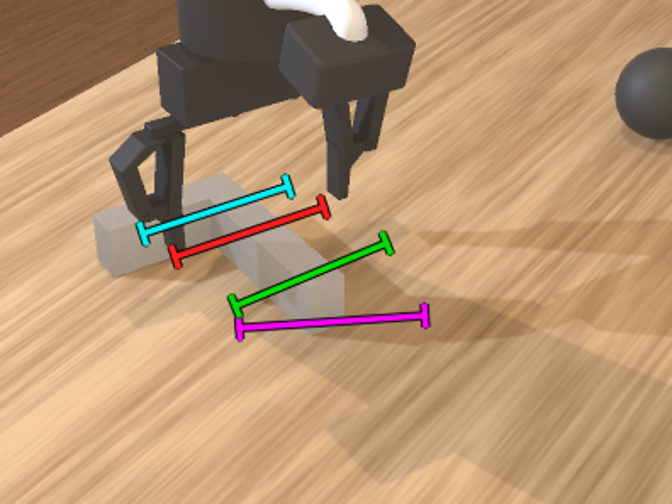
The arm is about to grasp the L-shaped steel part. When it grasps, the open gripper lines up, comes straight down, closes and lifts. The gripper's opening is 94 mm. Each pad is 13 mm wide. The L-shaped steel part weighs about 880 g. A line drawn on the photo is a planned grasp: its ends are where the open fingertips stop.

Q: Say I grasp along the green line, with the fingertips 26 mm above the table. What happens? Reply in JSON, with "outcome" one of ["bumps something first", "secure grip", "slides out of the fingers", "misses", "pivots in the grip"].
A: {"outcome": "pivots in the grip"}
